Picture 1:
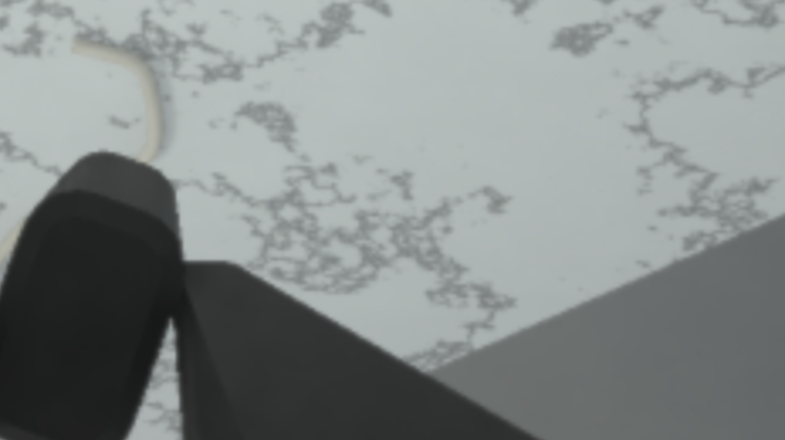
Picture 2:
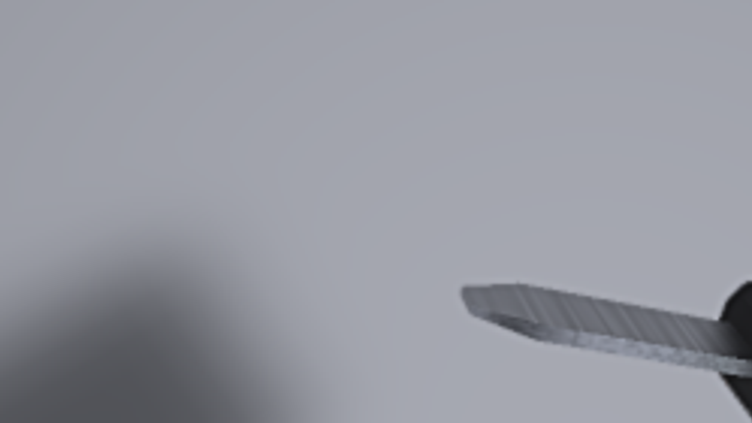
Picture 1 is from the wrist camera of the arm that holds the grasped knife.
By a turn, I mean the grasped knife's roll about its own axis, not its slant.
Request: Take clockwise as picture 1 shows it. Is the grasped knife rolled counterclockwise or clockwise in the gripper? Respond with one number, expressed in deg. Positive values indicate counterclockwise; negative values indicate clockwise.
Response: -19

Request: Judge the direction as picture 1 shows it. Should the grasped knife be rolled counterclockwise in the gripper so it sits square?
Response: yes
